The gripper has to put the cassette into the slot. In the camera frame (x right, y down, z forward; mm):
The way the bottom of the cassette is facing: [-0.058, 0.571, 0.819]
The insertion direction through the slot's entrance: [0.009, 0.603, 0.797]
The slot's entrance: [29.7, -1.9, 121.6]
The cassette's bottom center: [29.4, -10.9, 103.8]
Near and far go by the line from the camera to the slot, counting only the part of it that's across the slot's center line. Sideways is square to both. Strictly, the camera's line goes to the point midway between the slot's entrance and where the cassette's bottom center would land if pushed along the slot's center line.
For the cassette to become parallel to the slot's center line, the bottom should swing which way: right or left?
right
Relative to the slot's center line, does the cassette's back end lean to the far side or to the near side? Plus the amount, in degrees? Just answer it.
1° to the near side
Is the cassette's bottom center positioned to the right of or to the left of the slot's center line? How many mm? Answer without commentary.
1.2 mm right
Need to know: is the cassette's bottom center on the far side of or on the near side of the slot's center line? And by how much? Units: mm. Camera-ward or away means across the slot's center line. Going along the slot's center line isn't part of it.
3.3 mm to the near side
